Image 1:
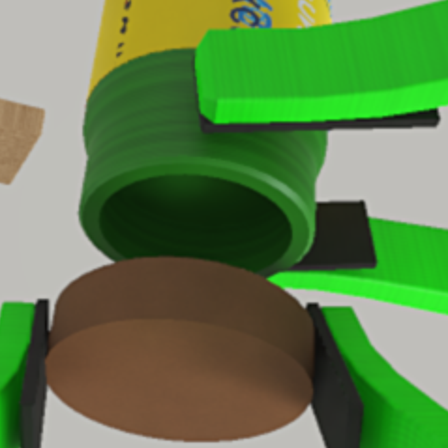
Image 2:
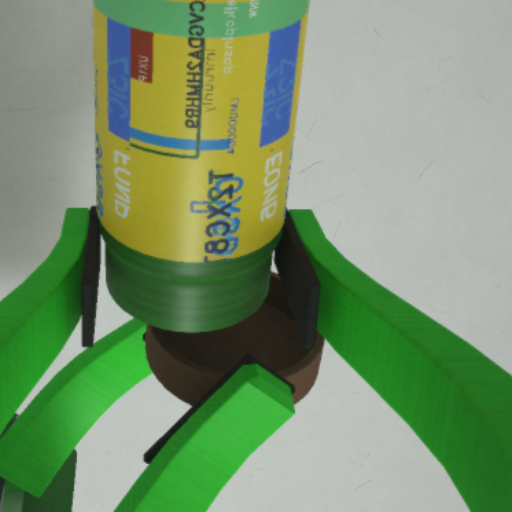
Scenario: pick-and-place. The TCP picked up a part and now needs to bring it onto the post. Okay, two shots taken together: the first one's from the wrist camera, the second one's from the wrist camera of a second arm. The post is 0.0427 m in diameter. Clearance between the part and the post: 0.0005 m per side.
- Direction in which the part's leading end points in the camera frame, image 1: [0.09, -0.82, 0.57]
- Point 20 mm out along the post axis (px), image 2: (184, 336)
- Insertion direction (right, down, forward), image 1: [0.10, -0.84, 0.54]
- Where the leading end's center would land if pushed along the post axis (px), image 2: (239, 278)
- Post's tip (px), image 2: (187, 278)
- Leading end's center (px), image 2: (236, 315)
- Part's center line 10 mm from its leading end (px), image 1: (178, 375)
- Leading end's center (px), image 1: (183, 327)
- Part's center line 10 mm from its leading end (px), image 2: (232, 344)

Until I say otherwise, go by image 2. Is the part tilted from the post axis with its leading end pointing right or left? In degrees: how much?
Right, 1.9°

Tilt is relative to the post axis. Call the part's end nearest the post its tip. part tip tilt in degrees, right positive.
1.9
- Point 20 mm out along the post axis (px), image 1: (184, 329)

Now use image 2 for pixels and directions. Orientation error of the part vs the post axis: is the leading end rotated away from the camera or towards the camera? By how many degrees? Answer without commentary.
Away, 0.4°
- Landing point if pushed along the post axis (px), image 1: (189, 268)
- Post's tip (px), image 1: (195, 230)

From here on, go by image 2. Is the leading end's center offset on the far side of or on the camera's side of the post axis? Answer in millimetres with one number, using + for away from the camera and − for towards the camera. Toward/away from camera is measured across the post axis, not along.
+1.7

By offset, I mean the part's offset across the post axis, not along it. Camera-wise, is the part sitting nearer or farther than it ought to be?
farther

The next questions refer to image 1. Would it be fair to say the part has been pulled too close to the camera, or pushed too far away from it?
pushed

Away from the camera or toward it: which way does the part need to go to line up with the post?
toward
